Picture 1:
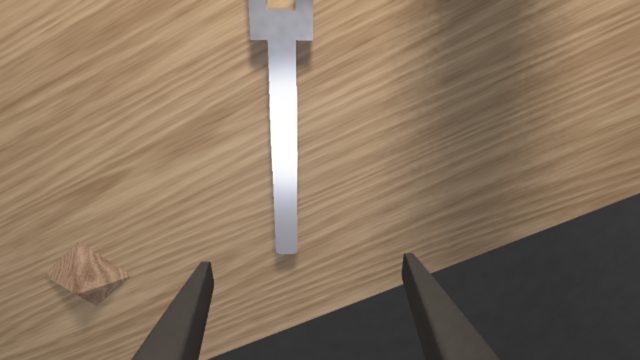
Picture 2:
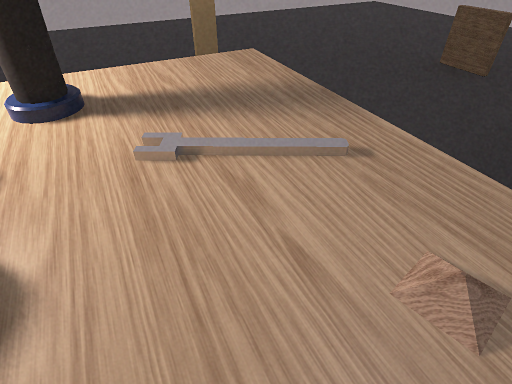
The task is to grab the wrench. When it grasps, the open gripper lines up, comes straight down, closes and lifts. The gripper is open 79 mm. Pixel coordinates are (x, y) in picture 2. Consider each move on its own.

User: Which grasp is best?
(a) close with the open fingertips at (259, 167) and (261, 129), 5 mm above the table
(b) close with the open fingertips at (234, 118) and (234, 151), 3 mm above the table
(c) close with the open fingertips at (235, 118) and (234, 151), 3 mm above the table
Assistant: (a)

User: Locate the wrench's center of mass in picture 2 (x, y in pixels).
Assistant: (233, 146)

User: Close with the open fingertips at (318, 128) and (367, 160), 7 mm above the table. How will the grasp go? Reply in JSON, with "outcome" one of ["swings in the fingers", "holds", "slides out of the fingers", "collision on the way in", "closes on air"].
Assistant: {"outcome": "swings in the fingers"}

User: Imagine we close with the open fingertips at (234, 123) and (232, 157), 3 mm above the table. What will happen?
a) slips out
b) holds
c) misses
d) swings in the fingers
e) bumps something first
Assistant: b

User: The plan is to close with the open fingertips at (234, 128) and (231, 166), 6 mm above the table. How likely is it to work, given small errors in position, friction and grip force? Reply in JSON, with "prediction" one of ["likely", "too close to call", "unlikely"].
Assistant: {"prediction": "likely"}

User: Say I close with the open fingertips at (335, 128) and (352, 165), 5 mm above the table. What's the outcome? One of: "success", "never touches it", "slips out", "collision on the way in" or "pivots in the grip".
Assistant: pivots in the grip
